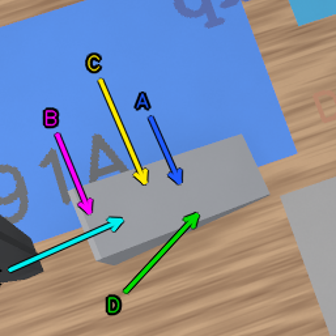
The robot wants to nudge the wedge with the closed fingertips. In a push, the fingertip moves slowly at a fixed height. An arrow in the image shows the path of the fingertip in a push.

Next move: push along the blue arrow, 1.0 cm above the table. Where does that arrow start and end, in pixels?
From (150, 117) to (179, 181)

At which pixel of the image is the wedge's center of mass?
(154, 204)

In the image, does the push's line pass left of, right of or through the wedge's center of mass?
Right of it

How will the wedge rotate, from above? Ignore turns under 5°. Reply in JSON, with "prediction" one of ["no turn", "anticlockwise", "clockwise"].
{"prediction": "clockwise"}
